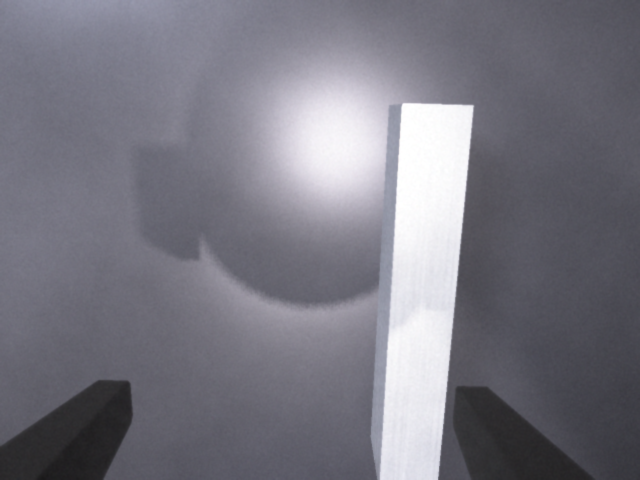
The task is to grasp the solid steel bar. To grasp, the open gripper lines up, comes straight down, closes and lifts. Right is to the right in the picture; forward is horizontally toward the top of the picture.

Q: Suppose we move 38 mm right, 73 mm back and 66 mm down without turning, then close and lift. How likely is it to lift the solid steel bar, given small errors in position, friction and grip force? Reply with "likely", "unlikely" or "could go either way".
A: could go either way

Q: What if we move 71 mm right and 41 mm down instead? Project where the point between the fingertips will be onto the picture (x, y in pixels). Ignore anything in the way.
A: (524, 328)

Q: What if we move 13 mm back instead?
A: (293, 448)

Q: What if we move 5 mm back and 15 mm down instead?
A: (296, 387)

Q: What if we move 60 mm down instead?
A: (301, 306)

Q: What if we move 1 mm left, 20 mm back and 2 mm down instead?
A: (291, 469)
